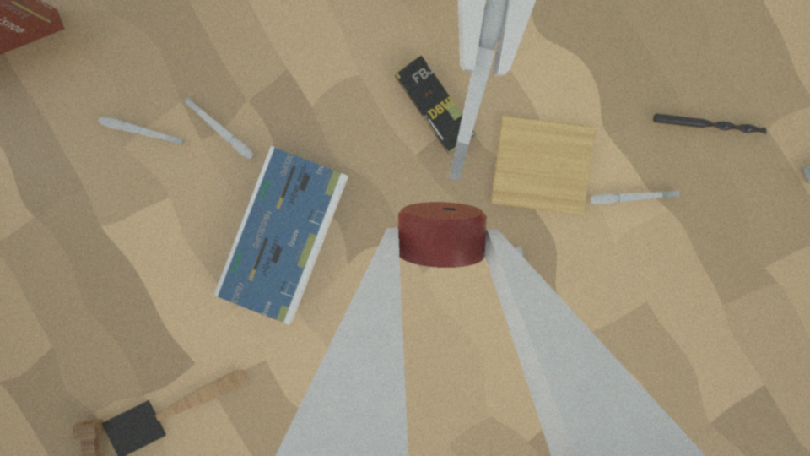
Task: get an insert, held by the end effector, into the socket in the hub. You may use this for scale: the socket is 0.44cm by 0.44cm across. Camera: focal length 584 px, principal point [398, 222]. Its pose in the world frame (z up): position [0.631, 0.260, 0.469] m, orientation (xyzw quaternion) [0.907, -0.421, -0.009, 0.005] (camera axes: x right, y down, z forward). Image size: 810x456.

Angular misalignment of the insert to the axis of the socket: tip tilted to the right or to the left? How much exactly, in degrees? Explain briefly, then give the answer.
Tip at [454, 178]
50 mm back along its center line: [490, 32]
If it were straight, that would be at [460, 27]
The difference has a component of 30.1 px to the right
At about 3.05 px/mm, that's 30.1 / 3.05 = 9.9 mm
Its tail end leans asin(9.9 / 50) = 11° that way, so its tip points to the left
=> left, 11°

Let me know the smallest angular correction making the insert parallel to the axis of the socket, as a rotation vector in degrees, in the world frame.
[0, -4, 11]

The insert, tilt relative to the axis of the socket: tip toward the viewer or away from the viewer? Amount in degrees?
toward, 4°

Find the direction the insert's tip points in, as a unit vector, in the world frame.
[-0.88, -0.45, -0.18]
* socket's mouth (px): [449, 209]
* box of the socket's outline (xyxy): [442, 207, 456, 210]
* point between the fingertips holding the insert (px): [483, 72]
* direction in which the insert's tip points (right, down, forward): [-0.22, 0.96, 0.20]
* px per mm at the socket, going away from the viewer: 0.6

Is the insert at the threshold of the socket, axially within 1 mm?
no
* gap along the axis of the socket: 10.9 mm
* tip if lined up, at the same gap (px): [450, 178]
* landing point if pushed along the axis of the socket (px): [452, 209]
